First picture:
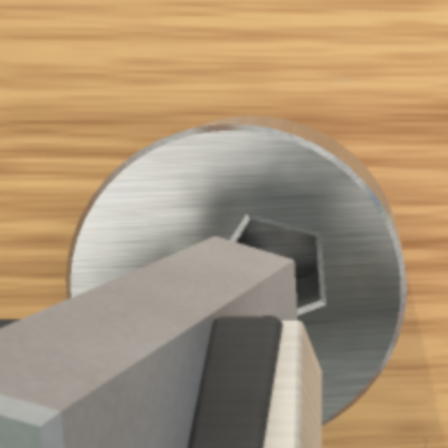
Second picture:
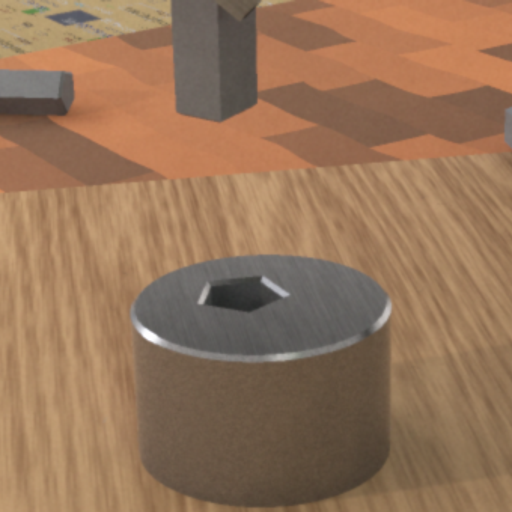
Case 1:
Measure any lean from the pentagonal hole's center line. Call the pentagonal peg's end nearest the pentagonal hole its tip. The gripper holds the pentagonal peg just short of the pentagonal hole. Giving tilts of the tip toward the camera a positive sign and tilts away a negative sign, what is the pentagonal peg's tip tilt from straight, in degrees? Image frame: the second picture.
-10°
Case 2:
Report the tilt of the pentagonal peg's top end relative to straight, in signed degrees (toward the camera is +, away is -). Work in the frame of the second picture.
+10°
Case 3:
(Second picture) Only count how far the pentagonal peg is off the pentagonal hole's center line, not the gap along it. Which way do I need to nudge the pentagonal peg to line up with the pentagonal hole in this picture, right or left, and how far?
Right, 4.5 mm
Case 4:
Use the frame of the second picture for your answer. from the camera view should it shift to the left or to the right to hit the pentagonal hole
to the right
